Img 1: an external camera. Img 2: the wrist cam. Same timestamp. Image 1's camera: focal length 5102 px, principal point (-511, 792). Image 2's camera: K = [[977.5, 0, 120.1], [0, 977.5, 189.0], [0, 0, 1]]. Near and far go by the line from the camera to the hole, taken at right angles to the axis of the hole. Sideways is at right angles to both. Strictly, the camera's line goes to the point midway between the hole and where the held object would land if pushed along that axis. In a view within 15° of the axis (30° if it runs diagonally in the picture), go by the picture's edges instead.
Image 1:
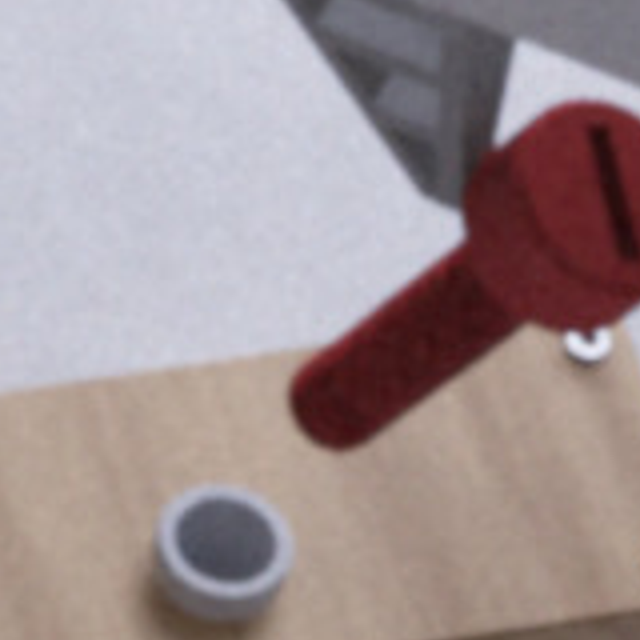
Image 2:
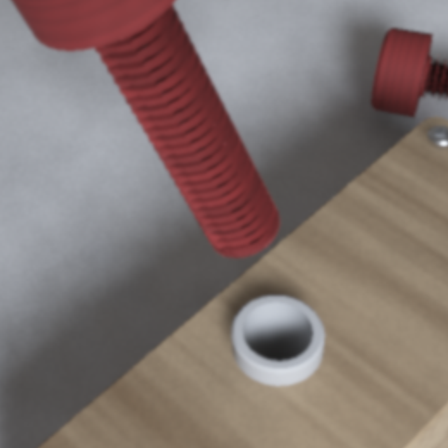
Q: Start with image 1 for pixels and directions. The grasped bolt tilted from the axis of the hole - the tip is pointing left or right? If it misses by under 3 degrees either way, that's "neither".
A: left
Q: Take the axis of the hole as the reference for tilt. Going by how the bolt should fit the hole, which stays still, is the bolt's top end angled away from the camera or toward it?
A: The top end is angled 5 degrees toward the camera.
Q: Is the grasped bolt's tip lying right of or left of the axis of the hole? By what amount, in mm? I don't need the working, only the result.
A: right, 5 mm
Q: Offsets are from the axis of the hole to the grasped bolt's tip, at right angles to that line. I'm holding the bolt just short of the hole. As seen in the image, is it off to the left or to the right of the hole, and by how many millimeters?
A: To the right, 5 mm
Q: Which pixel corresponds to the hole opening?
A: (225, 540)
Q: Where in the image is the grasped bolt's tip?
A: (329, 407)
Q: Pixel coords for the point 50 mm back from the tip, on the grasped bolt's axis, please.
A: (608, 196)
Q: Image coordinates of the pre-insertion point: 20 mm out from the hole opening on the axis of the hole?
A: (266, 426)
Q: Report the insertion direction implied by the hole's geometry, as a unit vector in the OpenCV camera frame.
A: [-0.07, 0.51, 0.86]
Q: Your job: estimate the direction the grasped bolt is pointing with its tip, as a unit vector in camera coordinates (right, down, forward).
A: [-0.34, 0.30, 0.89]
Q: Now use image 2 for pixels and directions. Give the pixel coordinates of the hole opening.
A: (277, 331)
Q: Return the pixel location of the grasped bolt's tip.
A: (245, 229)
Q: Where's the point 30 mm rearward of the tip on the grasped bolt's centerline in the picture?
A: (154, 63)
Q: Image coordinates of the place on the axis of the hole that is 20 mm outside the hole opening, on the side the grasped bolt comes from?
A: (281, 248)
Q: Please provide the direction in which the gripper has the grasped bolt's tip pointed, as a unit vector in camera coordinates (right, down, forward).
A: [0.42, 0.64, 0.65]
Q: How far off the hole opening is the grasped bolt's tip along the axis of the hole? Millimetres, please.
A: 26 mm
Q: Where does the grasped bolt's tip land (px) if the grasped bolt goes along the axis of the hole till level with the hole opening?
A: (245, 339)
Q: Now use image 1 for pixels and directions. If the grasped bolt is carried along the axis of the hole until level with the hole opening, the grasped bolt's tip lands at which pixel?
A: (274, 555)
